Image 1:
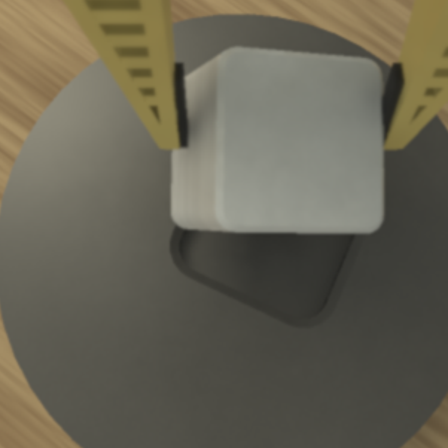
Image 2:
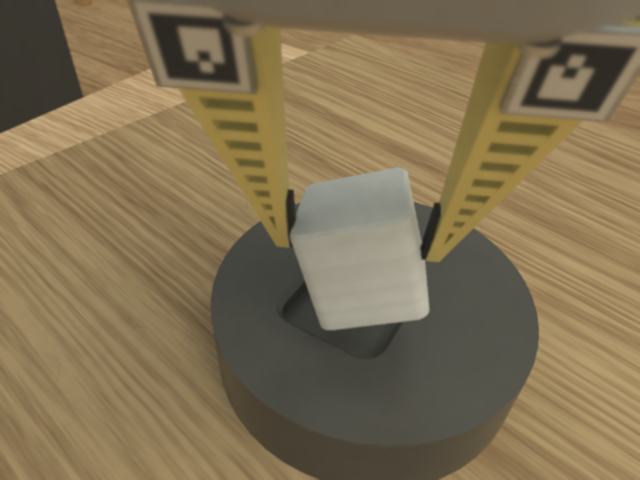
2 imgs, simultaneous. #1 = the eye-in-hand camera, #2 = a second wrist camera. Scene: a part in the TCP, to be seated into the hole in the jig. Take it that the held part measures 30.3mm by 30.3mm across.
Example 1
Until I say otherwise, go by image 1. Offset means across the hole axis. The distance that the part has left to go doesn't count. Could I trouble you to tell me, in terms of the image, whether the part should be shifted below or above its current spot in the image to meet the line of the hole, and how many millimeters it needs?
Below, 11 mm
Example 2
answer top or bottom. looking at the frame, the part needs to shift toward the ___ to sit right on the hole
bottom
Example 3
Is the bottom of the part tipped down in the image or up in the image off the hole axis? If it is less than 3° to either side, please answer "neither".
up
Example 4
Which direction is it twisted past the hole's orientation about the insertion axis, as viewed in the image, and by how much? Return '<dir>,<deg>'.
counterclockwise,25
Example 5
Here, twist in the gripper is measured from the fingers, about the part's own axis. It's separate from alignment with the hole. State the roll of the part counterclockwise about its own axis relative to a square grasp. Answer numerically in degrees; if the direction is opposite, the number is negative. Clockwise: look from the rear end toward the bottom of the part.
-1
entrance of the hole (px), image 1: (275, 219)
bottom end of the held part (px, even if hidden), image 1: (242, 154)
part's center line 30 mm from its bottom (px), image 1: (301, 141)
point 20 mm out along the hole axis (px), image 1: (281, 203)
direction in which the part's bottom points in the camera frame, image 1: [-0.31, 0.11, 0.95]
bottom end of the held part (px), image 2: (375, 292)
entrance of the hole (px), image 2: (348, 298)
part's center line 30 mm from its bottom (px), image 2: (352, 204)
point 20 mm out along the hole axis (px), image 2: (353, 254)
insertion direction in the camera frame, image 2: [-0.03, 0.74, 0.67]
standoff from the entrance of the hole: 16 mm
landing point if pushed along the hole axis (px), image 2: (370, 326)
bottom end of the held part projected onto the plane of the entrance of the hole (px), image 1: (241, 171)
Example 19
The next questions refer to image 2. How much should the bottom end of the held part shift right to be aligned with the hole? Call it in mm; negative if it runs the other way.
-8
